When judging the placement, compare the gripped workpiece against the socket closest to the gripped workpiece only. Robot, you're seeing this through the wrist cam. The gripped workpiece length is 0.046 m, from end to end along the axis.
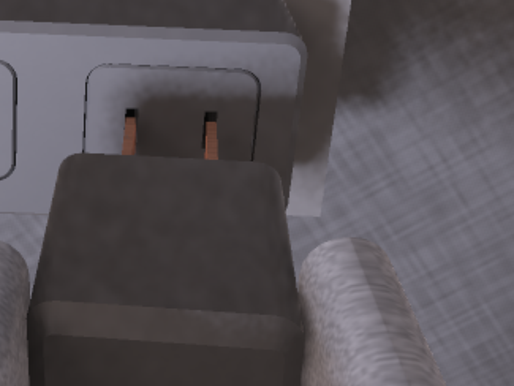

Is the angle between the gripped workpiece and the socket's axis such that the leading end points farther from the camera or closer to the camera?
Closer
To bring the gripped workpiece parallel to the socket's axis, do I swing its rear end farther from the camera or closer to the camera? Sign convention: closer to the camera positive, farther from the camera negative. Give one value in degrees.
+2.8
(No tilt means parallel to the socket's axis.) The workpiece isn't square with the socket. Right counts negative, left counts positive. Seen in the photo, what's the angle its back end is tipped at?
5.5°
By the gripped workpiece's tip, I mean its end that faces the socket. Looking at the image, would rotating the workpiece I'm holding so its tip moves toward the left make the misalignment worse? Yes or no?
No
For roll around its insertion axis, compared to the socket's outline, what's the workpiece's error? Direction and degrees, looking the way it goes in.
Counterclockwise 2.6°
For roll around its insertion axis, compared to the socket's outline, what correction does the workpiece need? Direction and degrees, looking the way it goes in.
Clockwise 2.6°
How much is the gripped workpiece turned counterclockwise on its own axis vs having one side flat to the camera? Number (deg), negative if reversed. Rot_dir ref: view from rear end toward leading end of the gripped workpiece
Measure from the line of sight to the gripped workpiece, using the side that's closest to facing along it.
+0.3
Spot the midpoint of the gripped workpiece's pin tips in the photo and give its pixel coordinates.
[170, 135]
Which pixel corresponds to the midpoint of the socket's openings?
[170, 128]
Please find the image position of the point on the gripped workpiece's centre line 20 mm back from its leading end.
[167, 222]
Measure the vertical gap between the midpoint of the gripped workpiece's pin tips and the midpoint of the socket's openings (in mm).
1.9
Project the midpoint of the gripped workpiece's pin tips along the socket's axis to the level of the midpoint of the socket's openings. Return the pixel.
[169, 128]
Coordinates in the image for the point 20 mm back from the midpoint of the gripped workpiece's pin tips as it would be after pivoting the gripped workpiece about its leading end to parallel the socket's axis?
[180, 215]
